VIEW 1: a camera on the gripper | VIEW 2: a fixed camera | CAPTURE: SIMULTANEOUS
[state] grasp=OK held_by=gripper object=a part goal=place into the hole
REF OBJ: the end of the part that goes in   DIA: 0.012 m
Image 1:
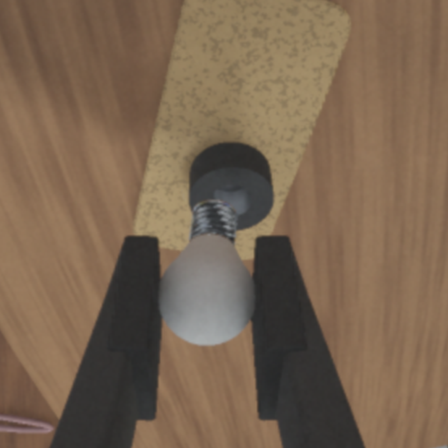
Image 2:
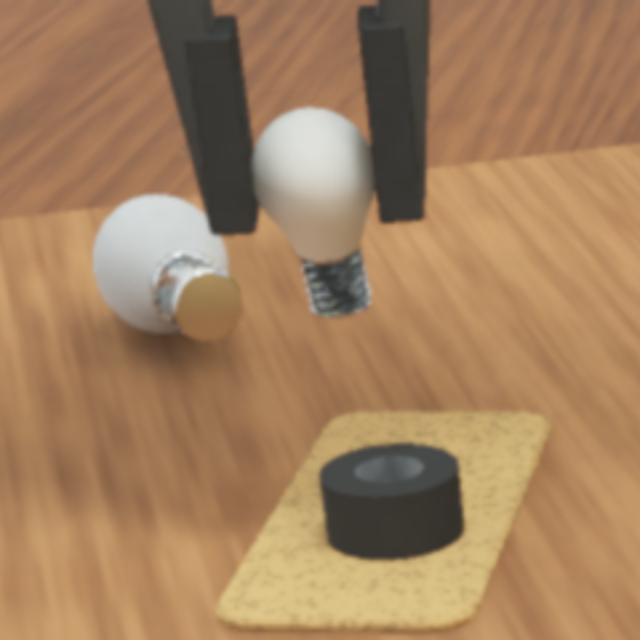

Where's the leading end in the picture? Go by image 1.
[214, 212]

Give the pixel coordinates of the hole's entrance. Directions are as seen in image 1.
[231, 200]

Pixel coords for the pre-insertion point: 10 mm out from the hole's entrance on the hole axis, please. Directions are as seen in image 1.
[232, 222]

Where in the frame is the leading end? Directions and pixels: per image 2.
[342, 305]

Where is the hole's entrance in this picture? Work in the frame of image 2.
[388, 469]

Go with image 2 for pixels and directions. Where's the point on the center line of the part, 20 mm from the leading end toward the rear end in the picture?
[321, 206]

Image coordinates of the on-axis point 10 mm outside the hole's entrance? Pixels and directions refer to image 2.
[383, 419]

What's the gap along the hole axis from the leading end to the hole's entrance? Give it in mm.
26.1 mm

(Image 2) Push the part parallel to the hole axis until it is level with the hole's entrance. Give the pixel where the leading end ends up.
[357, 436]

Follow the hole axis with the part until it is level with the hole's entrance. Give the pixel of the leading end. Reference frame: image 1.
[213, 152]

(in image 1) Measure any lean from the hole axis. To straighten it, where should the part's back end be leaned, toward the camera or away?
It should be leaned toward the camera.

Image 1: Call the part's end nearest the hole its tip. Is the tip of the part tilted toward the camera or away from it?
toward

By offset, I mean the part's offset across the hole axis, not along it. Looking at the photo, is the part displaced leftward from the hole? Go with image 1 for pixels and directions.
Yes

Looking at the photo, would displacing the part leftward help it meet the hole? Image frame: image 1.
No

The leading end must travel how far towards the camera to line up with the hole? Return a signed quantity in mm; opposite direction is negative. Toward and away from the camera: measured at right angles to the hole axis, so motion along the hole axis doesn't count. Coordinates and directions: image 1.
-19.1

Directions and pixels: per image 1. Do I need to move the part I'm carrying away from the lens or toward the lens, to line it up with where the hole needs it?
I need to move it away from the lens.

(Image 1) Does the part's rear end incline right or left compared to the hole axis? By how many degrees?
4.8 deg left

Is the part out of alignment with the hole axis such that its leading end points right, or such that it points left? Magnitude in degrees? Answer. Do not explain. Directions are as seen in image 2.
4.7 deg right

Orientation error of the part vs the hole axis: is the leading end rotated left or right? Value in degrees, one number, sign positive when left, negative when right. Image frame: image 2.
-4.7
